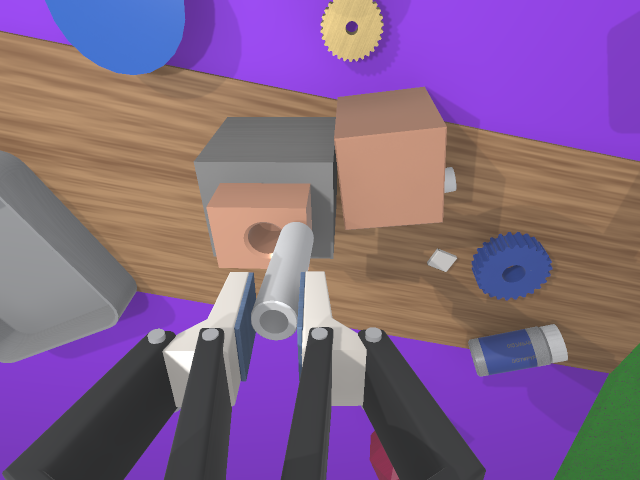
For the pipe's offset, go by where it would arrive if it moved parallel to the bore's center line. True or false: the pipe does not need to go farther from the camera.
False
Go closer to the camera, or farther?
Farther.
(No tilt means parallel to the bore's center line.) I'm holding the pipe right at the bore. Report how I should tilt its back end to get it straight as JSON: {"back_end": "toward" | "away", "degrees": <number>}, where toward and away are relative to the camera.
{"back_end": "away", "degrees": 9}
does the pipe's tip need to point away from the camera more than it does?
no
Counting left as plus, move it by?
14.8 mm
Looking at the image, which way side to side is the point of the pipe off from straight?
Right
